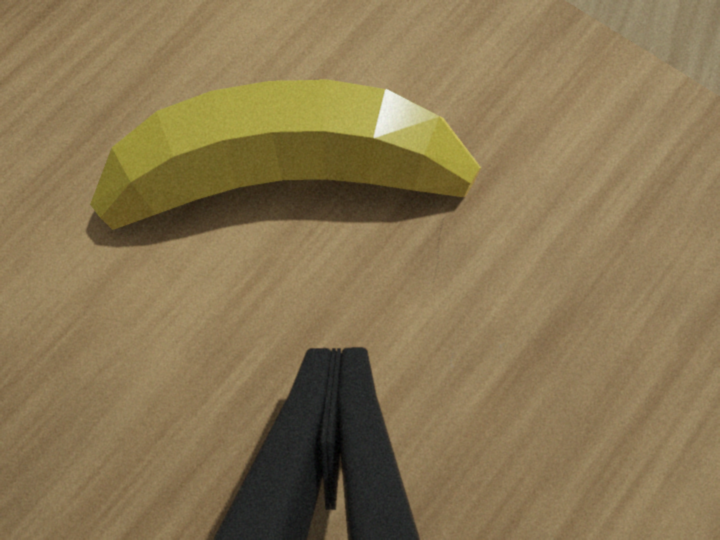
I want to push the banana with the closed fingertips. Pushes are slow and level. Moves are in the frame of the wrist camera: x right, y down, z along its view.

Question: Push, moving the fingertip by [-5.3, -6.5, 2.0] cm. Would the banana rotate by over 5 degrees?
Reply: Yes.

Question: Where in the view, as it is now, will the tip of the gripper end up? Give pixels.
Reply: [149, 126]

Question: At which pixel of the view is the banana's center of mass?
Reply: [280, 145]

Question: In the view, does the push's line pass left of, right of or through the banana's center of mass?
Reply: Left of it
